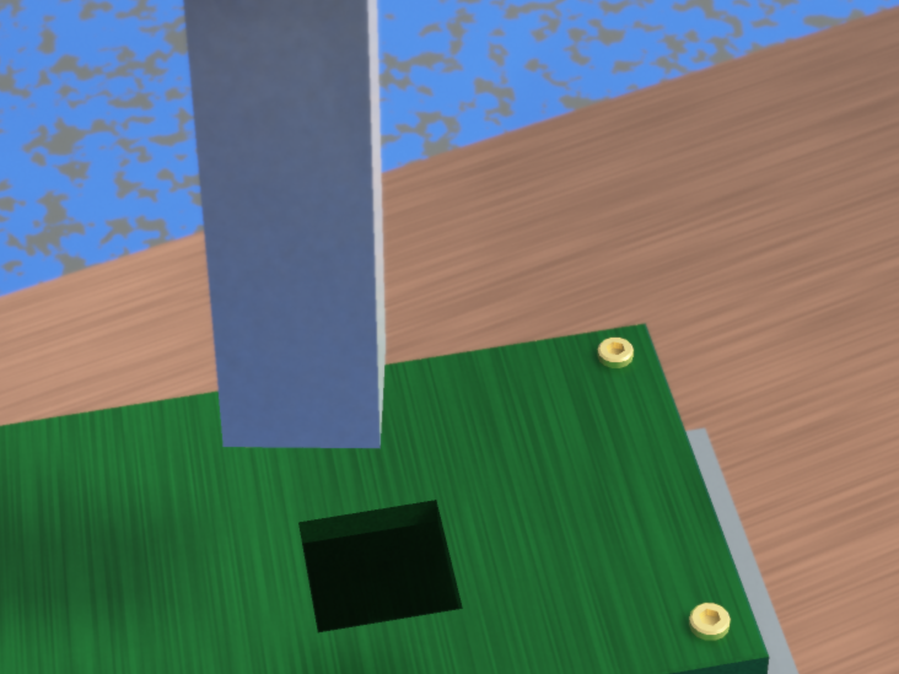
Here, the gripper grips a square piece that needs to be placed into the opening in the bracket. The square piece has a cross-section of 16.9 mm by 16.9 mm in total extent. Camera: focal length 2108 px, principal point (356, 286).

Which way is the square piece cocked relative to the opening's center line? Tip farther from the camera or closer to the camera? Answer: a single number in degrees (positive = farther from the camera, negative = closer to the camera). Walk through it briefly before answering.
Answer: Tip at (306, 398)
30 mm back along its center line: (294, 176)
If it were straight, that would be at (281, 192)
The difference has a component of 16.0 px farther from the camera
At about 6.35 px/mm, that's 16.0 / 6.35 = 2.5 mm
Its top leans asin(2.5 / 30) = 5° that way, so its tip points closer to the camera
Answer: -5
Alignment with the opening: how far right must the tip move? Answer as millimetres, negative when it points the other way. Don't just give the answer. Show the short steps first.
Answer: Tip at (306, 398), opening at (378, 564)
Gap along the axis ≈ 30.2 mm
Pushed straight in, it lands at (327, 571)
Its miss has a component of 51.2 px left
Scale that way ≈ 8.3 px/mm
Offset = 51.2 / 8.3 = 6.2 mm
Answer: 6.2
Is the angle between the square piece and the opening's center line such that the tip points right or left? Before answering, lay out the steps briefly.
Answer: Tip at (306, 398)
30 mm back along its center line: (294, 176)
If it were straight, that would be at (281, 192)
The difference has a component of 14.3 px right
At about 9.86 px/mm, that's 14.3 / 9.86 = 1.5 mm
Its top leans asin(1.5 / 30) = 3° that way, so its tip points left
Answer: Left
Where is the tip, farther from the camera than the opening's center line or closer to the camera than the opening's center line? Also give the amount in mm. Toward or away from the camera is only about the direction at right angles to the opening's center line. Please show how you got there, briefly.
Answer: Tip at (306, 398), opening at (378, 564)
Gap along the axis ≈ 30.2 mm
Pushed straight in, it lands at (327, 571)
Its miss has a component of 1.2 px closer to the camera
Scale that way ≈ 6.47 px/mm
Offset = 1.2 / 6.47 = 0.2 mm
Answer: Closer, 0.2 mm
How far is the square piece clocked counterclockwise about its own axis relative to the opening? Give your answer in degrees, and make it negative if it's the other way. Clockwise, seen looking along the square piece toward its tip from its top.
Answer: -11
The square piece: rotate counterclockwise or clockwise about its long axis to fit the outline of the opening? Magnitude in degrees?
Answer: Counterclockwise, 11°
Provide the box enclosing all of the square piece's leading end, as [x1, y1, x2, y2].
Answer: [223, 348, 385, 450]
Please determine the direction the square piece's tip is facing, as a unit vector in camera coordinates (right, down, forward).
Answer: [0.03, 0.79, 0.62]
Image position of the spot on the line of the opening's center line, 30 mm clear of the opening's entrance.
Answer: (362, 391)
